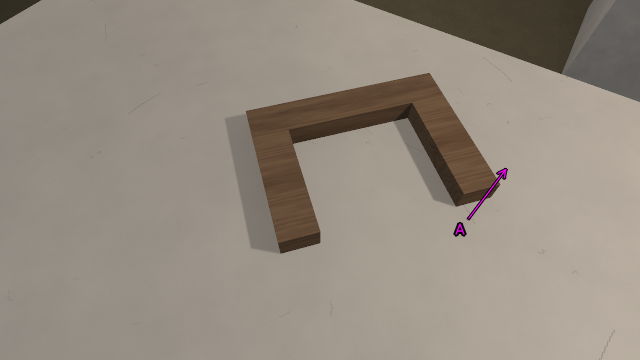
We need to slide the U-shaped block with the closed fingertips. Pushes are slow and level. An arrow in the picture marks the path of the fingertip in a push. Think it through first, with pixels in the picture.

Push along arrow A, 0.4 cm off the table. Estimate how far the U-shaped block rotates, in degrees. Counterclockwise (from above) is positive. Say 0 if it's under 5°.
Center of mass: [357, 139]
Path: [468, 218] to [505, 169]
Looking along the push, its line passes 9.2 cm right of the center of mass.
Pushing on the right turns it counterclockwise.
Answer: 14
